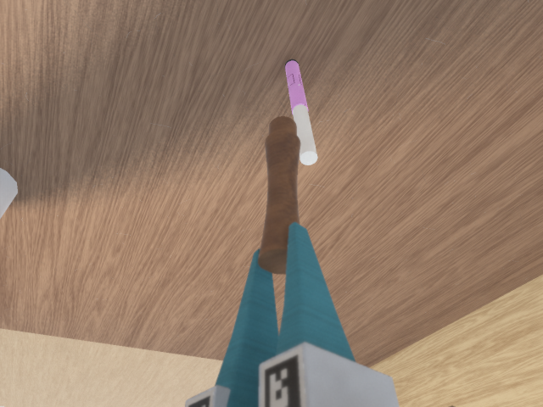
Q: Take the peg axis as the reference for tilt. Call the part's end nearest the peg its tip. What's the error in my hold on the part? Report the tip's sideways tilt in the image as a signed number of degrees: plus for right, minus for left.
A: 4.3°
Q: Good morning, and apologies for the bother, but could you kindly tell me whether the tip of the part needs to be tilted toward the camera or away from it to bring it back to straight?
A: Away
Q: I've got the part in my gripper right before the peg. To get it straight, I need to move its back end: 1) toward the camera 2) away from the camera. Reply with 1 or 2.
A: 1
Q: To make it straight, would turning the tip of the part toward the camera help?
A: No
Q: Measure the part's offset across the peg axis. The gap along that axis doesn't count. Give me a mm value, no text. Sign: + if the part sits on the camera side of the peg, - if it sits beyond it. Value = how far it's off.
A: 30.2
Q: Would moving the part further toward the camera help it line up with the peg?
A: No
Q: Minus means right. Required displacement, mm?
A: -12.6 mm
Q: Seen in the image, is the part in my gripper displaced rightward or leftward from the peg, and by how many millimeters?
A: Leftward, 12.6 mm
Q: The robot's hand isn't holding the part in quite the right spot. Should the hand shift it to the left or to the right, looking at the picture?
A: It should shift it to the right.
